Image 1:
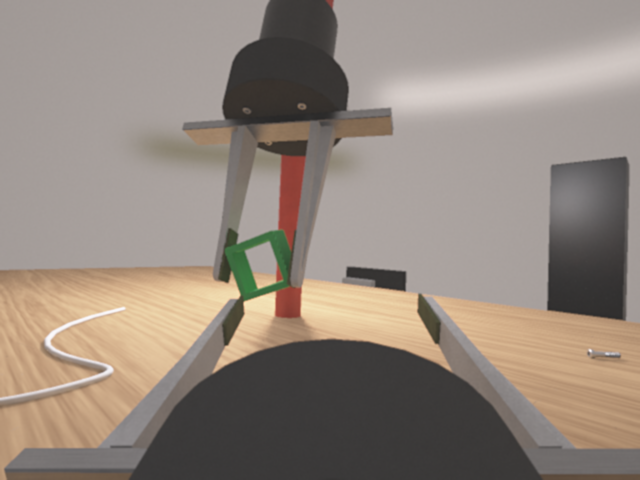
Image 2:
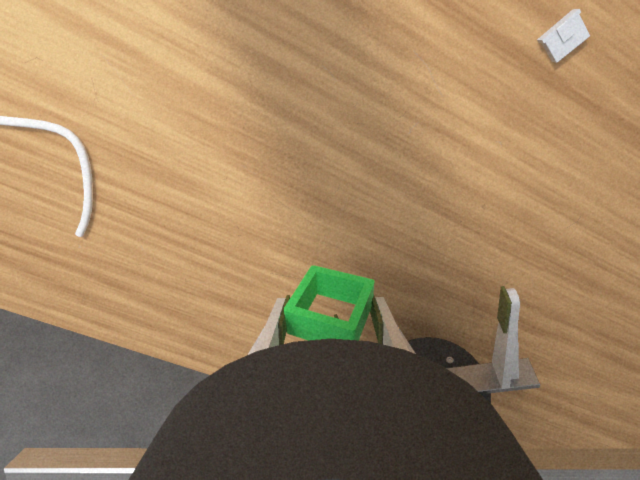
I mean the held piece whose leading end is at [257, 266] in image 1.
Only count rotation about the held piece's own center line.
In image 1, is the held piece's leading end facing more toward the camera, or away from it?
Toward
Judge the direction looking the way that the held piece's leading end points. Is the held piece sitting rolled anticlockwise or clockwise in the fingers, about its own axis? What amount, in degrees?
21.1° clockwise
